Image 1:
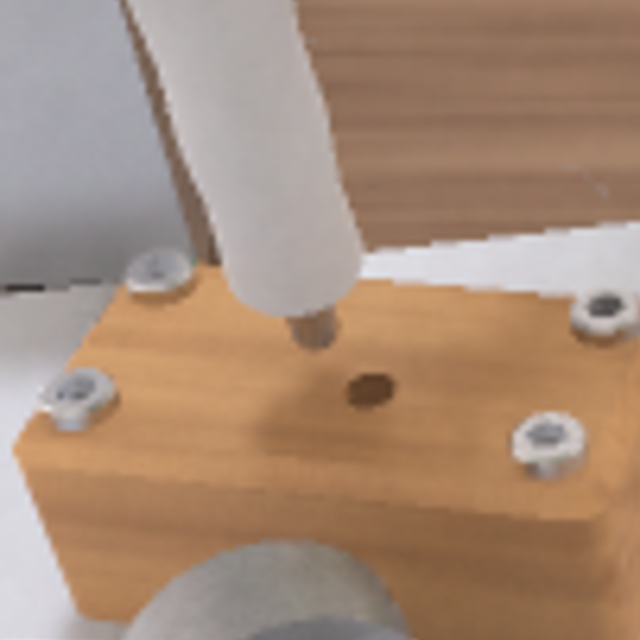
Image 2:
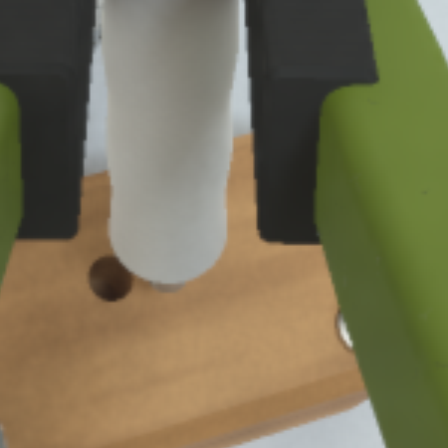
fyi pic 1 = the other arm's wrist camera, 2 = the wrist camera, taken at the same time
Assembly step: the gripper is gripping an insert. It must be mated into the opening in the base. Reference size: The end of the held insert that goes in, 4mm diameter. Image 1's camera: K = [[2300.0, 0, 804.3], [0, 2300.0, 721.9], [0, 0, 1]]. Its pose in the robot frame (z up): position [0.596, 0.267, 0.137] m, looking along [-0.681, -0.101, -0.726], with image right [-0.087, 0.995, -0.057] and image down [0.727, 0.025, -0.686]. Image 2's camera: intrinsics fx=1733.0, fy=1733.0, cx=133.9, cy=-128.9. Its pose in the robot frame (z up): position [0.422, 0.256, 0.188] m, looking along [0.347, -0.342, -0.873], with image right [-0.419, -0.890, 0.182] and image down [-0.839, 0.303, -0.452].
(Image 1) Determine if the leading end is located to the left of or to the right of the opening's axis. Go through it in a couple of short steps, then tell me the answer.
Leading end at (316, 332), opening at (369, 390)
Gap along the axis ≈ 4.0 mm
Pushed straight in, it lands at (326, 371)
Its miss has a component of 36.6 px to the left
Scale that way ≈ 12.14 px/mm
Offset = 36.6 / 12.14 = 3.0 mm
Answer: left

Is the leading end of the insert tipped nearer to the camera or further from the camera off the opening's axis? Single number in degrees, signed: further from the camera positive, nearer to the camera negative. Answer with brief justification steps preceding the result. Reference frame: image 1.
If it were straight, the insert would be seen about 55° from end-on
It's seen about 38° from end-on
Its rear end leans 55 - 38 = 17° nearer to the camera, so its leading end points further from the camera
Answer: 17

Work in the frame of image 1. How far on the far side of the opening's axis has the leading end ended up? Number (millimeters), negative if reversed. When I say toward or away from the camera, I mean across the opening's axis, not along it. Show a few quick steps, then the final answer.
Image 1: leading end at (316, 332), opening at (369, 390)
Image 2: leading end at (167, 275), opening at (111, 278)
Let g be the gap along the axis, d the offset away from image 1's camera, and s the offset to the right in image 1
s ≈ -3.0 mm
In image 1 it looks 5.5 mm out along the axis: 0.8 g + 0.6 d + 0.01 s = 5.5
In image 2 it looks 4.3 mm across the axis (right is positive): 0.99 d - 0.17 s = 4.3
Solving: g = 4.0 mm, d = 3.8 mm
Answer: 3.8

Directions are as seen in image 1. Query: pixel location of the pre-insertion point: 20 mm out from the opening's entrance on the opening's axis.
(318, 184)

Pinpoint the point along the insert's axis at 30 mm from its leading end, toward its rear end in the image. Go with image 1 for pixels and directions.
(236, 75)

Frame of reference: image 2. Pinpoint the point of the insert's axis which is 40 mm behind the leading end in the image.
(170, 42)

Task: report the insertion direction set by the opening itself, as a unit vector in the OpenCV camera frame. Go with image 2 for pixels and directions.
[-0.18, 0.45, 0.87]

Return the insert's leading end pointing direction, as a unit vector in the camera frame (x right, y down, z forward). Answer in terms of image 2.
[0.01, 0.64, 0.77]

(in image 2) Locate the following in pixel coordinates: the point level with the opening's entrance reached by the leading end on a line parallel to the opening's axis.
(159, 285)
